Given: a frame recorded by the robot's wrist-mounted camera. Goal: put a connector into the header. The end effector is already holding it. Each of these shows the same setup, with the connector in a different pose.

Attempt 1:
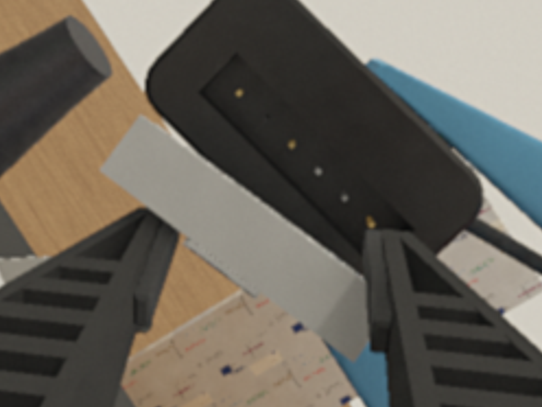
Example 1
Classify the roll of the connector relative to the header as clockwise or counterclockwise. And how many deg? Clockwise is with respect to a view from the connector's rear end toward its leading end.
Counterclockwise, 9°
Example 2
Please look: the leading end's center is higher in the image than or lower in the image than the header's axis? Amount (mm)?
Lower, 8.3 mm
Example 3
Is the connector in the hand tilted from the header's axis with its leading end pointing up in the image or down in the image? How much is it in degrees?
Down, 8°
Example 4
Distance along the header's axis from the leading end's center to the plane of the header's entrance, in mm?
Hard to tell from nearly end-on: roughly 3 to 16 mm. A look from the side would help.

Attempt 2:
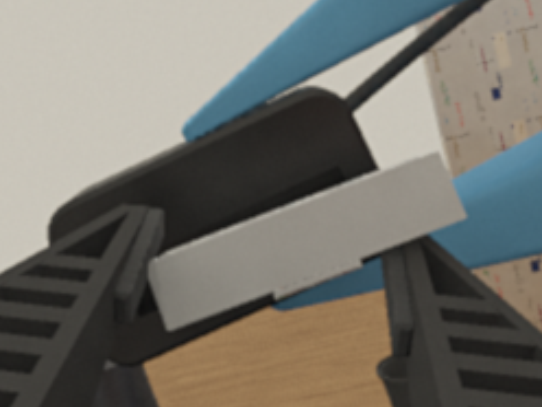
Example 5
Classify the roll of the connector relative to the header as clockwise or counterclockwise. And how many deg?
Clockwise, 4°
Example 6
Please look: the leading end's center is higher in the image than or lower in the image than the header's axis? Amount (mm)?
Higher, 4.1 mm
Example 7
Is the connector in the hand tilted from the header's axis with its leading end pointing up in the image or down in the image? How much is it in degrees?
Down, 8°
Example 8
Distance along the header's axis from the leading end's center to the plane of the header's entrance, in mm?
Hard to tell from nearly end-on: roughly 2 to 16 mm. A look from the side would help.

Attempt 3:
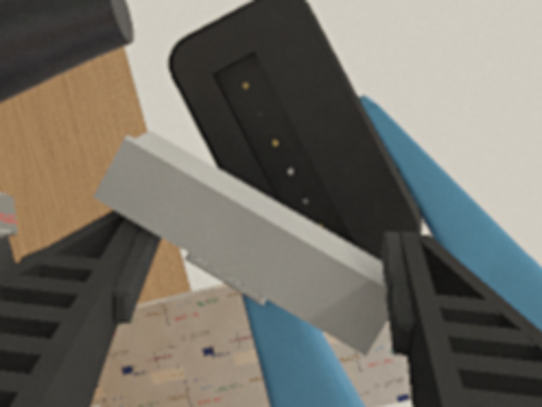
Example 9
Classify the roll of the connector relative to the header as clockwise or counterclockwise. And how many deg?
Counterclockwise, 33°
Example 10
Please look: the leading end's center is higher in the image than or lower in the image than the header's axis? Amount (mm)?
Lower, 6.7 mm
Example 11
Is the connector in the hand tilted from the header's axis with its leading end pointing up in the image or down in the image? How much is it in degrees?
Up, 3°
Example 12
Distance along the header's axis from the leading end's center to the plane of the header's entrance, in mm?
Hard to tell from nearly end-on: roughly 19 to 34 mm. A look from the side would help.

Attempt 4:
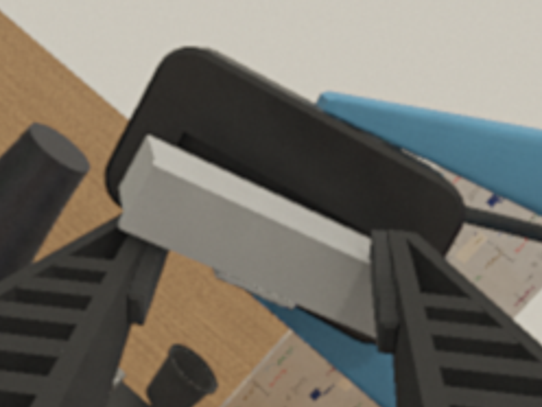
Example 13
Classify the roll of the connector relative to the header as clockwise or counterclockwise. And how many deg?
0°
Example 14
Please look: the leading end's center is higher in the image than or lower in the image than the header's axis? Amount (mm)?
Higher, 2.1 mm
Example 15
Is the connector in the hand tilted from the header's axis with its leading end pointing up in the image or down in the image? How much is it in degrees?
Up, 11°
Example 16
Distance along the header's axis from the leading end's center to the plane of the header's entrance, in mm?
Hard to tell from nearly end-on: roughly 1 to 14 mm. A look from the side would help.

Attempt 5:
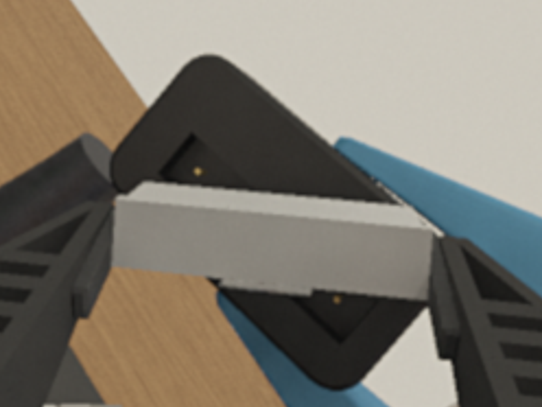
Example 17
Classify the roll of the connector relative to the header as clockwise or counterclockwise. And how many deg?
Counterclockwise, 35°
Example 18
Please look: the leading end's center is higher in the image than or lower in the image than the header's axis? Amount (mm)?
Higher, 2.0 mm
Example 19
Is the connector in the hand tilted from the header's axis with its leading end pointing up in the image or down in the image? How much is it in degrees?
Up, 11°
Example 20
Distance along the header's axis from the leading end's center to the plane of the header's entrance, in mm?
Hard to tell from nearly end-on: roughly 0 to 14 mm. A look from the side would help.

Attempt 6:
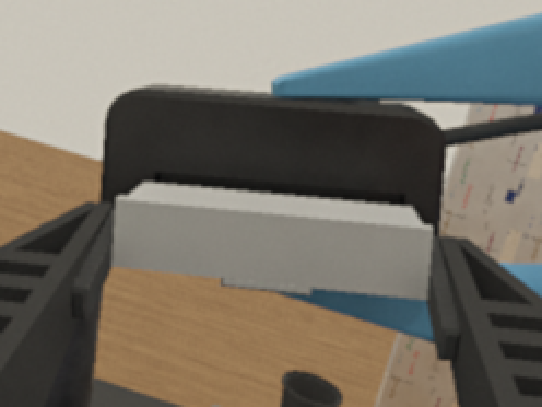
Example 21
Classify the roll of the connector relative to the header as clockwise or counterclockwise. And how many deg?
0°
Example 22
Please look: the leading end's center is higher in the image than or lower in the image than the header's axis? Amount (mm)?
0.0 mm
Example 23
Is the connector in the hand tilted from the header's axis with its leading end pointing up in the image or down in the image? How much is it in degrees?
0°
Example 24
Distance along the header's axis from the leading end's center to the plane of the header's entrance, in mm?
Hard to tell from nearly end-on: roughly 0 to 13 mm. A look from the side would help.

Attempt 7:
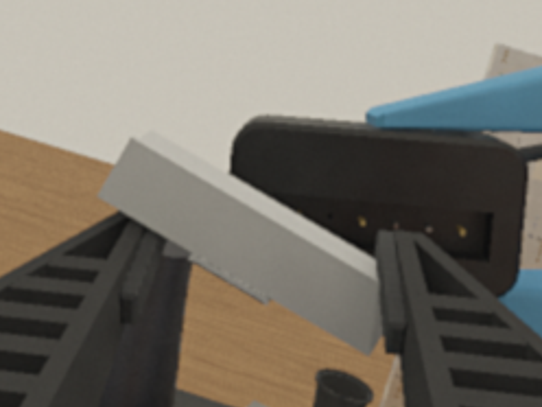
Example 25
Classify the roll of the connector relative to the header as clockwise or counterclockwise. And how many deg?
Clockwise, 26°
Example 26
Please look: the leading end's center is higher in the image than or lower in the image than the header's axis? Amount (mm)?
Higher, 7.4 mm
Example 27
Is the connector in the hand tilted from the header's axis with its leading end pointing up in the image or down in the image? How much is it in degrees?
0°
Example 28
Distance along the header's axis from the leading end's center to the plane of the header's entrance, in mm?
Hard to tell from nearly end-on: roughly 20 to 36 mm. A look from the side would help.

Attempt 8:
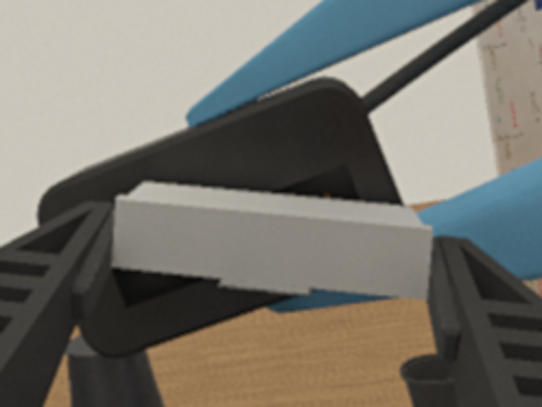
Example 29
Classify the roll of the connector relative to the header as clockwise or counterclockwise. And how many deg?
Clockwise, 26°
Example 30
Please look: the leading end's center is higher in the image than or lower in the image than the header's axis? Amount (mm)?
Higher, 3.0 mm
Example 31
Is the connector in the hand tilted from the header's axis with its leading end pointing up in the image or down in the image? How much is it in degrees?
0°
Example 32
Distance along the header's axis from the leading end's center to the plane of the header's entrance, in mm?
2.6 mm
